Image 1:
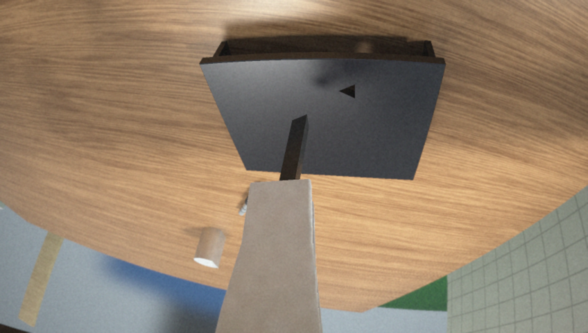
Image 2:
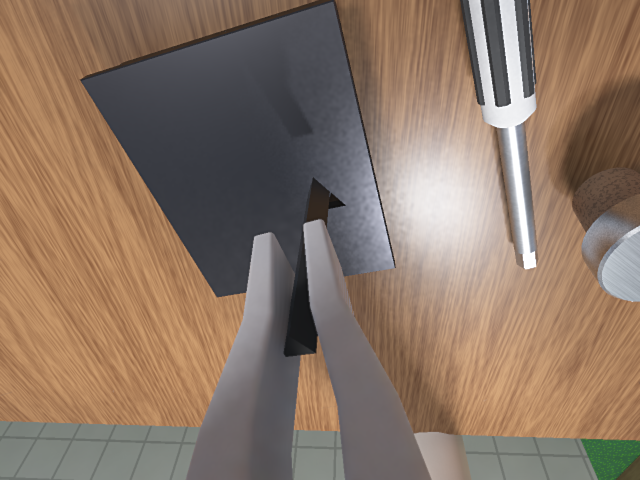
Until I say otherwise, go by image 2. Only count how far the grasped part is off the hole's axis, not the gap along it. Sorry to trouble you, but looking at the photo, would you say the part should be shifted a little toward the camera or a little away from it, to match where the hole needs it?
away
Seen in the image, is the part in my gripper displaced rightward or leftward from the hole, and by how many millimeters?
Leftward, 7 mm
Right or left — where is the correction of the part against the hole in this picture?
Right
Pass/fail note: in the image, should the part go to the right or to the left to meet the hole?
To the right
